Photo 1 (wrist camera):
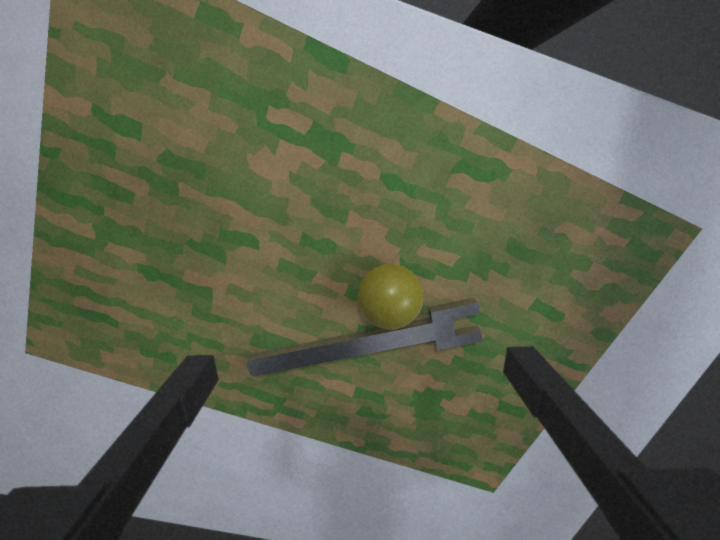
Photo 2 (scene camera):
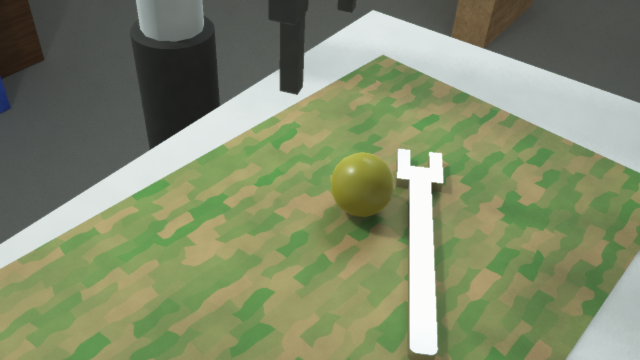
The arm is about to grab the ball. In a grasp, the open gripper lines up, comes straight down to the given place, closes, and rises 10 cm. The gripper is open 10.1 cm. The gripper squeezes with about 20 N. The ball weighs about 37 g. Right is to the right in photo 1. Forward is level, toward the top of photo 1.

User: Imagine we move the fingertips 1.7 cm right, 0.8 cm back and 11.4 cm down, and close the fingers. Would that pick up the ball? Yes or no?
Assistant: No

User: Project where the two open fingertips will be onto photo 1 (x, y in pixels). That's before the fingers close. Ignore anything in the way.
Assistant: (311, 274) and (454, 270)
